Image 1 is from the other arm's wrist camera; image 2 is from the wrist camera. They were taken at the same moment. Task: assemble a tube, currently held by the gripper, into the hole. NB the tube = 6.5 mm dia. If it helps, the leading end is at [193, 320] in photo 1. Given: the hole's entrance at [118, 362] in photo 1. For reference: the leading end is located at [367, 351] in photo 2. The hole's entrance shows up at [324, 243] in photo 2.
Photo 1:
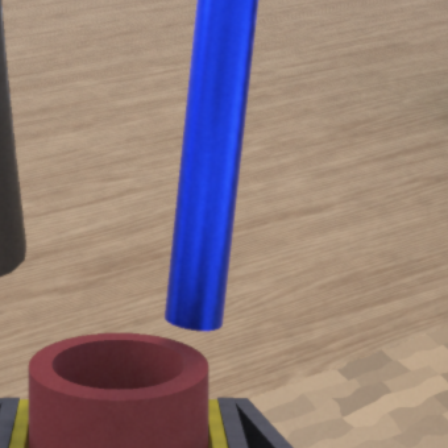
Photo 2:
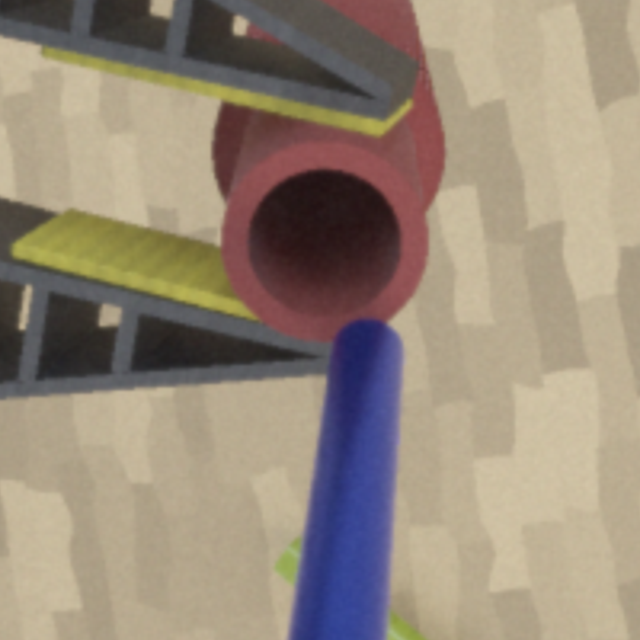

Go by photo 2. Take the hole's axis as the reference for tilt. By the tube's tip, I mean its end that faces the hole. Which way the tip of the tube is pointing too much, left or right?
It points too much to the right.
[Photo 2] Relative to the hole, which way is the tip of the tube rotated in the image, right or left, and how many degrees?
Right, 3 degrees
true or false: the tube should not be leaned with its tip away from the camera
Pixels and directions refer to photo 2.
false
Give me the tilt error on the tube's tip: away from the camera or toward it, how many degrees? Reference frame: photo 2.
Toward the camera, 5°
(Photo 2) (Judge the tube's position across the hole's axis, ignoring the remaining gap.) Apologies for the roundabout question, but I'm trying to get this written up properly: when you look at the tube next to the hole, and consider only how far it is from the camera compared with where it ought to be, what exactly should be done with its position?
Move it closer to the camera
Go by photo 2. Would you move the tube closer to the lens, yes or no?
Yes
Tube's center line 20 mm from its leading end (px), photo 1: [212, 141]
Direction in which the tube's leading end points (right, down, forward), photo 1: [-0.09, 0.99, 0.09]
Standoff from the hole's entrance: 2.6 mm
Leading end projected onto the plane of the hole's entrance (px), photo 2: [367, 341]
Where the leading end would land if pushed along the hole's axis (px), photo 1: [193, 343]
